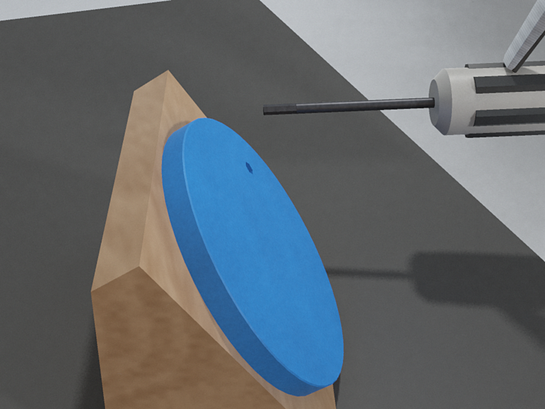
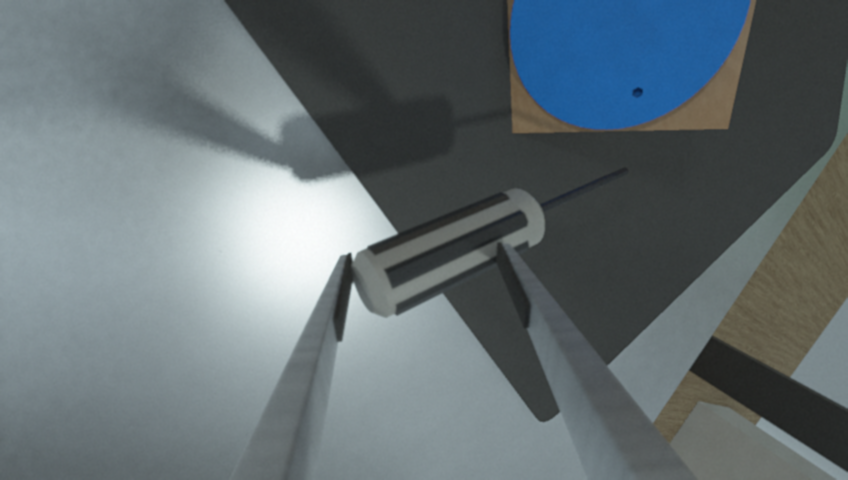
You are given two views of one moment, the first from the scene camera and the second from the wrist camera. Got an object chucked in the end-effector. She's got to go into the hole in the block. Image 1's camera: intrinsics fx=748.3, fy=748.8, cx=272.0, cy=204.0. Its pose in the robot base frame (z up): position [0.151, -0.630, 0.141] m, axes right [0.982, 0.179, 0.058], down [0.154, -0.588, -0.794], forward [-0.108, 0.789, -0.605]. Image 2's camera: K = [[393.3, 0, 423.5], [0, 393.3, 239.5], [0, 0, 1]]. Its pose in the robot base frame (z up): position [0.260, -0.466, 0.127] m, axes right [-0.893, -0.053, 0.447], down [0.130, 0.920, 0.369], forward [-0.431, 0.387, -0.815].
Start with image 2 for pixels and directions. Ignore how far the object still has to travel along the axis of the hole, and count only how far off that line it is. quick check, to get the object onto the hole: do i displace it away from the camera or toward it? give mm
toward the camera, 28.2 mm
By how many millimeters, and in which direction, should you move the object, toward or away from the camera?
28.2 mm toward the camera
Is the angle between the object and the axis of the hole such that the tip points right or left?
right
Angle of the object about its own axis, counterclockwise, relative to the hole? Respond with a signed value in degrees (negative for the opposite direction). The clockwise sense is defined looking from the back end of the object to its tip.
-6
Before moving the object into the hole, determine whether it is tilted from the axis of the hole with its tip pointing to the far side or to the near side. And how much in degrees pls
3° to the near side
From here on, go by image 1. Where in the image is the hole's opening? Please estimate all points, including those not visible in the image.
(249, 168)
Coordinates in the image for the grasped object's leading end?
(263, 109)
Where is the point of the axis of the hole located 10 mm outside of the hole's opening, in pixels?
(280, 150)
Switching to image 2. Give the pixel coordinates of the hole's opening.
(637, 92)
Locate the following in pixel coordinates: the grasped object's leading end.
(625, 170)
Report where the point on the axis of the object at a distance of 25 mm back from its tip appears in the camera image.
(582, 190)
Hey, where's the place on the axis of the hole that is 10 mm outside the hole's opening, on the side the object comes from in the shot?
(636, 98)
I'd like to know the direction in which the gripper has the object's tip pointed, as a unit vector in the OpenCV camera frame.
[0.84, -0.36, 0.40]
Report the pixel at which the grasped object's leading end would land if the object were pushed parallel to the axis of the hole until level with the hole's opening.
(626, 166)
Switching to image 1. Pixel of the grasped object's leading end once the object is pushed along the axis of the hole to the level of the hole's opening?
(249, 117)
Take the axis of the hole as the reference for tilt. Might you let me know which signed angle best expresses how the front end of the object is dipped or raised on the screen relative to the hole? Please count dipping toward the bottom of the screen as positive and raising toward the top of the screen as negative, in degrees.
-27°
